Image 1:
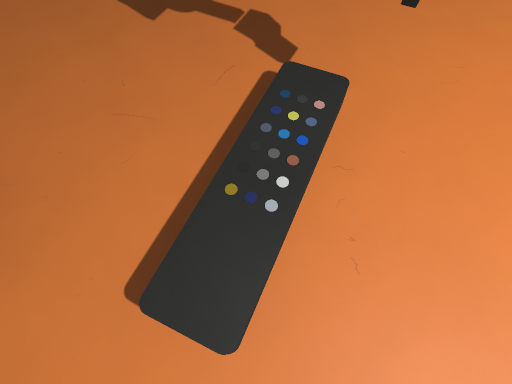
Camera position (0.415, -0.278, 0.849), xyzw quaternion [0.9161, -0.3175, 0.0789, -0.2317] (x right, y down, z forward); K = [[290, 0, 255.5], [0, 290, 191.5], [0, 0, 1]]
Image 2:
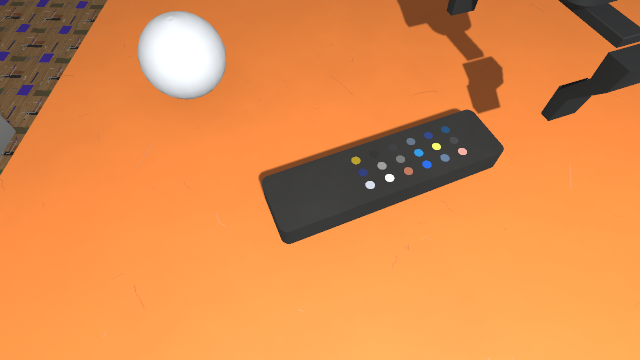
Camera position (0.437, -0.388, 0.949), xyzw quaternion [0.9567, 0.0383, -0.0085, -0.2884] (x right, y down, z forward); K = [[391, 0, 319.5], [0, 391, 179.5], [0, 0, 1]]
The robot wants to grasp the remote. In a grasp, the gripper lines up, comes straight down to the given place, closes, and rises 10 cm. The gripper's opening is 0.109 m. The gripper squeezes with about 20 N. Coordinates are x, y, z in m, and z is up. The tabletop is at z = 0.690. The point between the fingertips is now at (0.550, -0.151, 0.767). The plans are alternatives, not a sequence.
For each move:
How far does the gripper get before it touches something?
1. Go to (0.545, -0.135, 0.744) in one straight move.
All the way
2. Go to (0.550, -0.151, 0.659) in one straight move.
About 0.077 m
